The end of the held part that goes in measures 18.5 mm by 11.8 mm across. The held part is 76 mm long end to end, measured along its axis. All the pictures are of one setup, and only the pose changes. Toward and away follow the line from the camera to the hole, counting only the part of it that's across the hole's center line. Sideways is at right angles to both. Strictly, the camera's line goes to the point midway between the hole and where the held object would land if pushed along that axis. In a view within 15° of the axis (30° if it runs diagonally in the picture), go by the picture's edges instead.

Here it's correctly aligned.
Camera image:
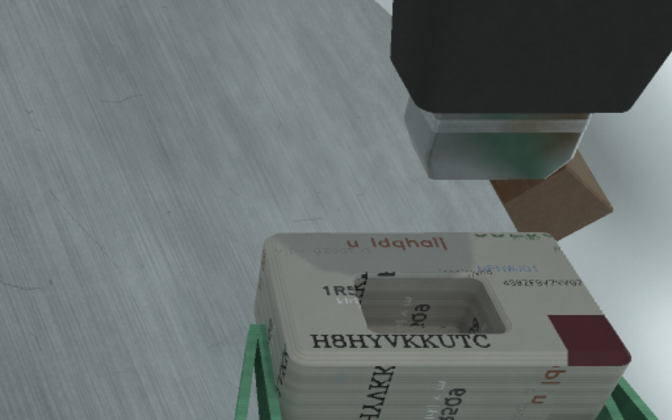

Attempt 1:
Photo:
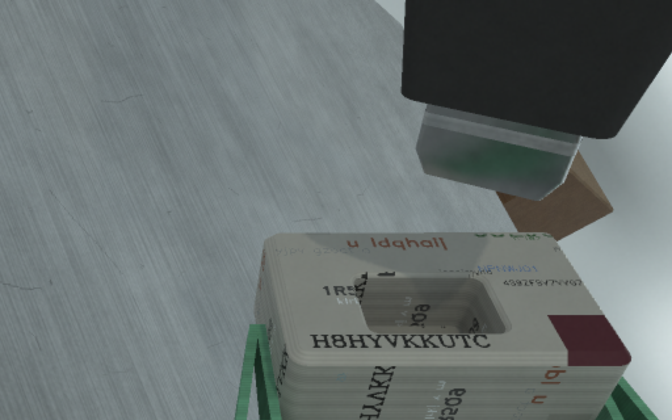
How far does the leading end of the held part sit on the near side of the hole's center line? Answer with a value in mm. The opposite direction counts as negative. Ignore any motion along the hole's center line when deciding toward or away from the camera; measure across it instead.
-2
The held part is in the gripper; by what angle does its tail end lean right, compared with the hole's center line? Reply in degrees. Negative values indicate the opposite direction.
-1
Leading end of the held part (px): (488, 172)
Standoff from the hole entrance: 22 mm

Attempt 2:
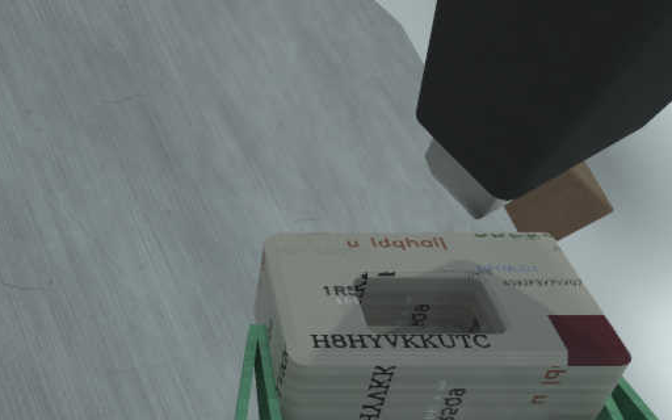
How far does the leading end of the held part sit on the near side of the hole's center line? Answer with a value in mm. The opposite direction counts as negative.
-3
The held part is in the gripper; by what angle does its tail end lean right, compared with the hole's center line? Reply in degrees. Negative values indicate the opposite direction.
9
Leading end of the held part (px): (495, 172)
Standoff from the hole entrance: 21 mm

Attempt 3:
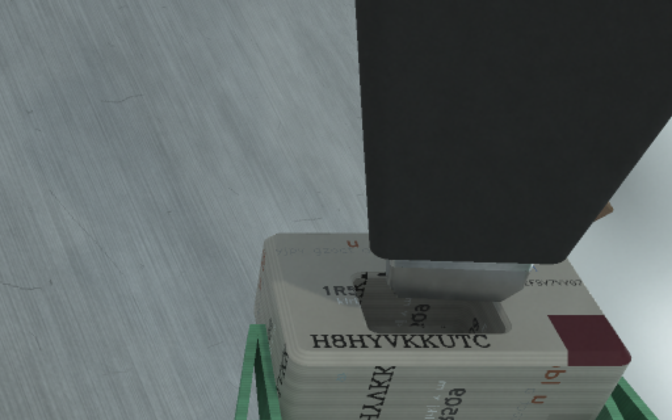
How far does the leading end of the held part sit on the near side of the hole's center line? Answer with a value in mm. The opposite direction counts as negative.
-1
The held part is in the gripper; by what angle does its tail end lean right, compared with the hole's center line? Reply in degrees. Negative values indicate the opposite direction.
-3
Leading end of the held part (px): (446, 277)
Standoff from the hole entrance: 4 mm

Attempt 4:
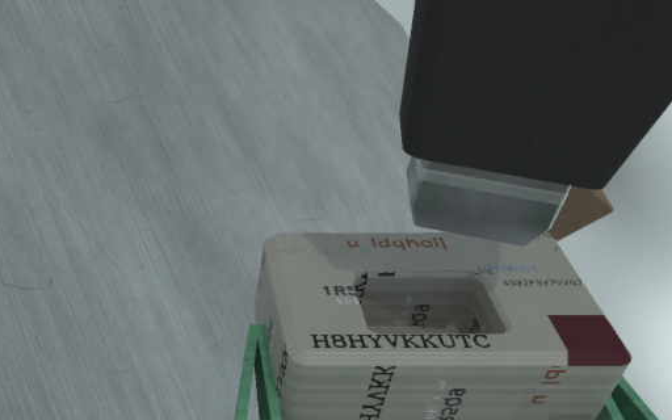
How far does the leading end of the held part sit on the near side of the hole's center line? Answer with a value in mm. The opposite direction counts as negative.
-2
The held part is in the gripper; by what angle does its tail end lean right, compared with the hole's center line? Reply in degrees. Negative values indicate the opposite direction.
3
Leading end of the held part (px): (466, 220)
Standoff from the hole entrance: 14 mm

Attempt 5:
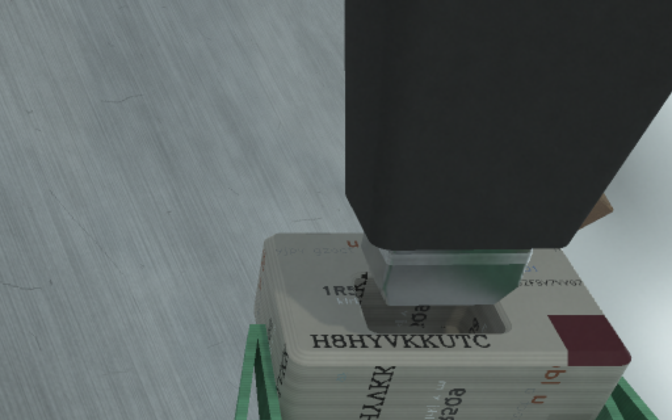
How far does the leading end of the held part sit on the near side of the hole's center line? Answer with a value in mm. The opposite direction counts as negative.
8
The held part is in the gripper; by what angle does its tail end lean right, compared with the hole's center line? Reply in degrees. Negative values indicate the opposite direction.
-2
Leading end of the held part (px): (430, 285)
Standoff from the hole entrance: 8 mm

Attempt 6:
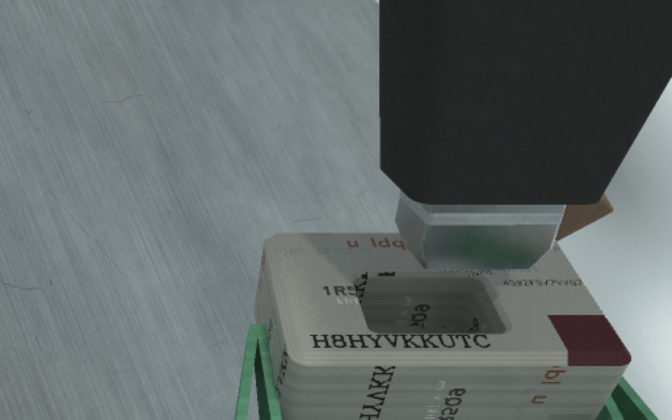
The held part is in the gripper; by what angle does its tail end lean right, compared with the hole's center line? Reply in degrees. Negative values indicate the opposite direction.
-5
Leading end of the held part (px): (464, 255)
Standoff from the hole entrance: 9 mm

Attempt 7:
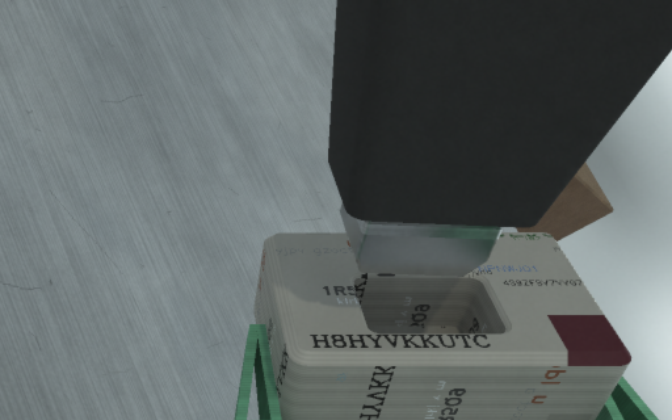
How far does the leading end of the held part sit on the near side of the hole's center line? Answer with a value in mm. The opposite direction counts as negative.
3
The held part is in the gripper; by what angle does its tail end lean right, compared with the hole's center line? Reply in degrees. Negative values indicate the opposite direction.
3
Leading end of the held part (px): (404, 254)
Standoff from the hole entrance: 9 mm
